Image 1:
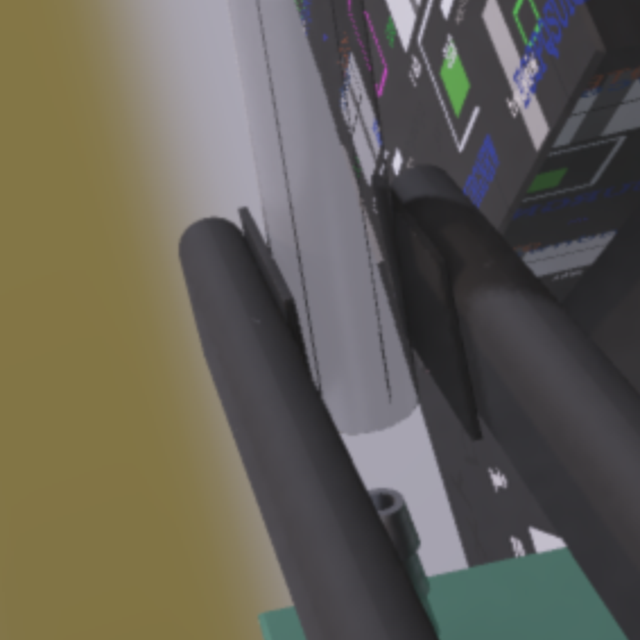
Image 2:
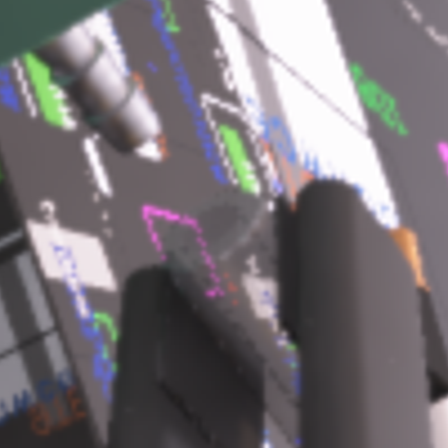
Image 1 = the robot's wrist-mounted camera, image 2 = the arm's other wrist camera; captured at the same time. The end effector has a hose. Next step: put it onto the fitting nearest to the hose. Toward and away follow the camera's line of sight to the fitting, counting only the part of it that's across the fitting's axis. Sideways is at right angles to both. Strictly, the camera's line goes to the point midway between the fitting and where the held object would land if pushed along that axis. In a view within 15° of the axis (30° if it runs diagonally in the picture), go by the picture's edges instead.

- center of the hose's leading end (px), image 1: (356, 400)
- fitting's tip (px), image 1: (379, 501)
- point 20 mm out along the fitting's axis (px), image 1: (337, 310)
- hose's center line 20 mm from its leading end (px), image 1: (326, 206)
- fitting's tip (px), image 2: (138, 135)
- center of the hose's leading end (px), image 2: (210, 227)
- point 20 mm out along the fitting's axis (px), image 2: (255, 279)
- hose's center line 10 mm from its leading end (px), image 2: (262, 304)
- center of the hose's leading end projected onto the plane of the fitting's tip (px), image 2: (140, 142)
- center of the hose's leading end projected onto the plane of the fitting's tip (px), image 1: (380, 509)
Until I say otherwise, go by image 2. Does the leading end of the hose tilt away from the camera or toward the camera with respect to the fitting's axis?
away
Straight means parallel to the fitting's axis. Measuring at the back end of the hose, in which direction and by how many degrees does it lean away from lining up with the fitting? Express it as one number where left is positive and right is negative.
+4.2°
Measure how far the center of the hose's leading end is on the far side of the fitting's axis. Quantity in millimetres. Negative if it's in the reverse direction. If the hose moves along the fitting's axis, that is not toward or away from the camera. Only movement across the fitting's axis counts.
-1.3
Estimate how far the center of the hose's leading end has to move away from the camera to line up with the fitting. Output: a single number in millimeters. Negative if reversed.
1.3
